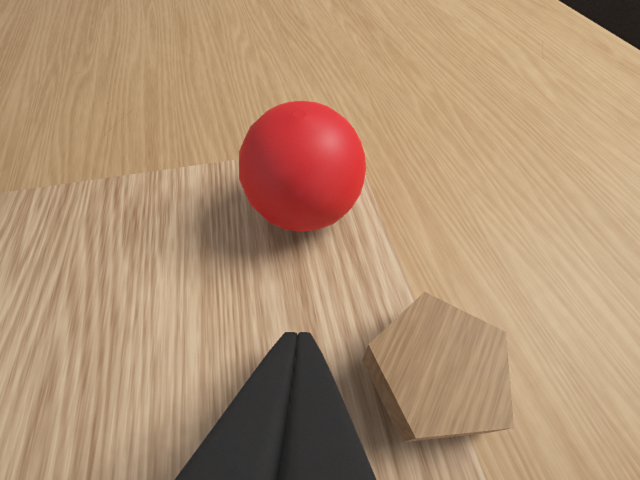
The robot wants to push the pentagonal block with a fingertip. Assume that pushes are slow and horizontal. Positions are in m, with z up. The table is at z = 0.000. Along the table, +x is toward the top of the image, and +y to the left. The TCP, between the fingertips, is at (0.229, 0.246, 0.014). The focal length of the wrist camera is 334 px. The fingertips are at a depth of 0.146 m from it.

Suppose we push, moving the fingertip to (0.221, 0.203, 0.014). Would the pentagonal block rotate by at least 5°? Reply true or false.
false

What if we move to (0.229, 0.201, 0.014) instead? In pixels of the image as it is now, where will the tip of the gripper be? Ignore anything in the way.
(399, 341)
